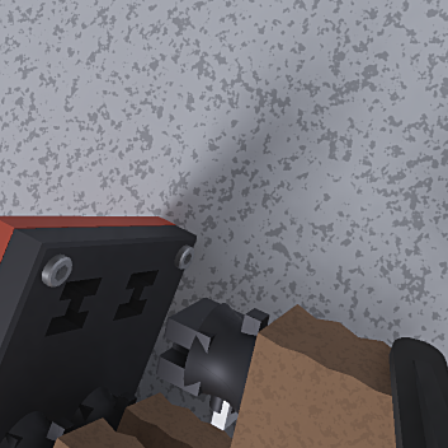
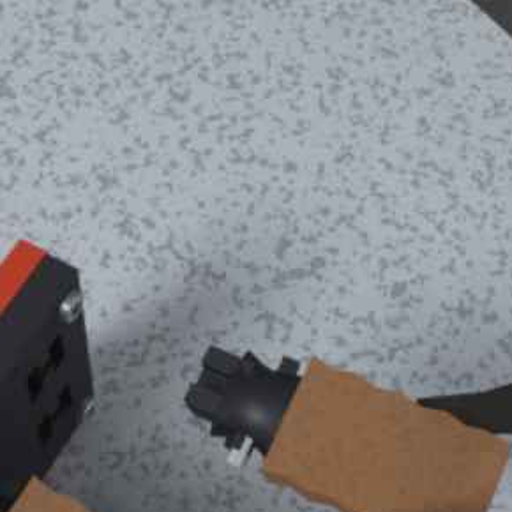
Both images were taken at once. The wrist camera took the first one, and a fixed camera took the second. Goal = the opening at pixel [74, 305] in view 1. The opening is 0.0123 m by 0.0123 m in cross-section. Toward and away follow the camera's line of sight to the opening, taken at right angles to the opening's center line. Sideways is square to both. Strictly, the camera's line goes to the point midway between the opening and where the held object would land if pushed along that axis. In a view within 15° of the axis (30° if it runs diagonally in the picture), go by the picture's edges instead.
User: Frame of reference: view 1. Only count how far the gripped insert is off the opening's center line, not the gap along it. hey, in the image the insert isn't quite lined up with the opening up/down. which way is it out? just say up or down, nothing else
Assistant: up

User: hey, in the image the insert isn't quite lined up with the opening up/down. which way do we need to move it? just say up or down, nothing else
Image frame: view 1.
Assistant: down

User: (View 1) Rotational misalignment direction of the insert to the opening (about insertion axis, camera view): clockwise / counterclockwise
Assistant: counterclockwise

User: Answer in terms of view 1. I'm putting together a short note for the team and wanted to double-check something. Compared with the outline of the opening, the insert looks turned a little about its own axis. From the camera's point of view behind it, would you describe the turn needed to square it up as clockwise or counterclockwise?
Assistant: Clockwise

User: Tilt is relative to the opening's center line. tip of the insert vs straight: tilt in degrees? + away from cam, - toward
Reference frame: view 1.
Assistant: +3°

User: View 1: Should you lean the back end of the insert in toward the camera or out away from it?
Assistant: away

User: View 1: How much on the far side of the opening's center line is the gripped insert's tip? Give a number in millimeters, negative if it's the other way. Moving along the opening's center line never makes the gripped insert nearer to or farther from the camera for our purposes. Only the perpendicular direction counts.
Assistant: -12.5

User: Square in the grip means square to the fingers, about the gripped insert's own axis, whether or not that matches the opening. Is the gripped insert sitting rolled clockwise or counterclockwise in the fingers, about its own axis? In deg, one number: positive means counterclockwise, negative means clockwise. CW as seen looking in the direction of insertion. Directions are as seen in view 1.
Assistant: 0

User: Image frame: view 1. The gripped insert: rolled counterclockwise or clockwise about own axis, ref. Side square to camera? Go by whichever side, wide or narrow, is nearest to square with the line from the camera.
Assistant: Counterclockwise

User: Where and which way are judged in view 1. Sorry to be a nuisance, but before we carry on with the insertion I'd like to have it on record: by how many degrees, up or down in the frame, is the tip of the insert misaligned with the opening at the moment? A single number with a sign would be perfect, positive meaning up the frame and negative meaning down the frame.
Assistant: -2°

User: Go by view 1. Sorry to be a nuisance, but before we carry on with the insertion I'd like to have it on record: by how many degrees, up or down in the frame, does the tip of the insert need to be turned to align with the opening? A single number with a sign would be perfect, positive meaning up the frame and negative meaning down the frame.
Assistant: +2°
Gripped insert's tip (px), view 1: [180, 334]
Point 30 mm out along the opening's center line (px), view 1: [187, 367]
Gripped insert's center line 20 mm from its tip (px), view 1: [269, 377]
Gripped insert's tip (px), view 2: [200, 379]
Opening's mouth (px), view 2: [46, 368]
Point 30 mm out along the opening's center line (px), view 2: [175, 437]
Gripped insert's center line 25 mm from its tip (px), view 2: [317, 431]
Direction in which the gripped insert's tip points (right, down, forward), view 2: [-0.91, -0.36, 0.22]
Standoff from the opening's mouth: 30.3 mm
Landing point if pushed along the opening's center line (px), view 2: [67, 310]
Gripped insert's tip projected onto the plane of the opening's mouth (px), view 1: [59, 270]
